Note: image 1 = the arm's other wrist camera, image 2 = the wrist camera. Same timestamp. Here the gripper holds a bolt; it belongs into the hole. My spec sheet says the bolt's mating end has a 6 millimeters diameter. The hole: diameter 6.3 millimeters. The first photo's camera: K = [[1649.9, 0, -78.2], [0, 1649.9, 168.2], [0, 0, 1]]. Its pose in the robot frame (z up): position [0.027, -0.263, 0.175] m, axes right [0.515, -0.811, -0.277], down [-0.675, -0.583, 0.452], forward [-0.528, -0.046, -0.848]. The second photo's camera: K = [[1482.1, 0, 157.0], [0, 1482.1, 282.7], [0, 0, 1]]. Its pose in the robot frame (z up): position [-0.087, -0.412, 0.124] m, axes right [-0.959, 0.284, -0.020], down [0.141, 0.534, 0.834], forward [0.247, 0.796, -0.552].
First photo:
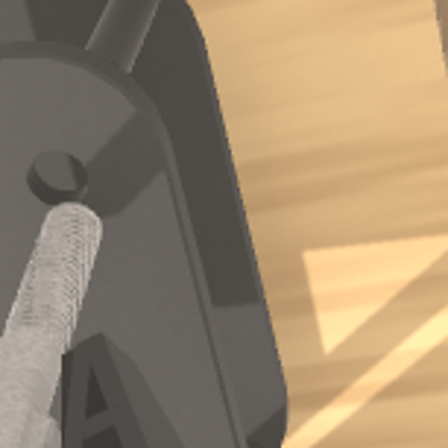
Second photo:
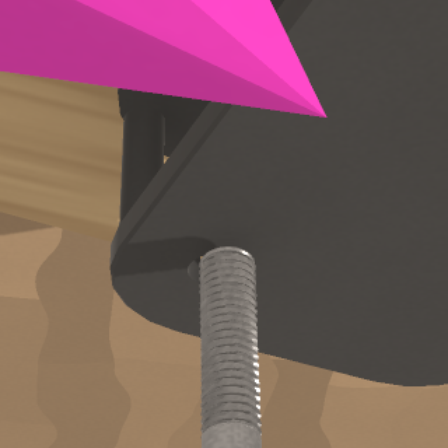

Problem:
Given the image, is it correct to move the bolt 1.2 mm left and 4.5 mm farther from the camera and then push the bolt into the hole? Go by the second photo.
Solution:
Not yet. Swing the bolt's tail end 3° farther from the camera, pivoting on its leading end. Then make that move, and slide it straight in.
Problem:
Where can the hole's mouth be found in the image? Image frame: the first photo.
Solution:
[57, 178]
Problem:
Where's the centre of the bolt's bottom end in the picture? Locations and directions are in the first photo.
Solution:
[73, 226]
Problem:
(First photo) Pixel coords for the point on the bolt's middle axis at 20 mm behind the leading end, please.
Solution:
[34, 345]
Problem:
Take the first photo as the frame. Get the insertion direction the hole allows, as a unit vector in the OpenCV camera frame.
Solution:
[0.28, -0.45, 0.85]
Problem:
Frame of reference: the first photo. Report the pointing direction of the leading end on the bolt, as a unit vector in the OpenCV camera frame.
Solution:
[0.25, -0.50, 0.83]
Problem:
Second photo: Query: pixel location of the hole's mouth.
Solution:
[216, 270]
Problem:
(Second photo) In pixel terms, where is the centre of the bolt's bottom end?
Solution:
[227, 262]
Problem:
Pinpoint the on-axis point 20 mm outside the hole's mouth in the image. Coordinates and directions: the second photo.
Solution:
[216, 433]
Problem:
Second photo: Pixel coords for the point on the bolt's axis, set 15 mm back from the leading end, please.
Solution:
[230, 381]
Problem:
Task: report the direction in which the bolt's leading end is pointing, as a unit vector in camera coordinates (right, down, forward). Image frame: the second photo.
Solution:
[0.01, -0.80, 0.60]
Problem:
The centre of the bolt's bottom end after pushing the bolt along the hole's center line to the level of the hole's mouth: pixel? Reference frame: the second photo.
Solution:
[227, 247]
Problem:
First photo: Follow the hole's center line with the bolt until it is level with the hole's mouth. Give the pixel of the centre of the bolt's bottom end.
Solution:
[77, 217]
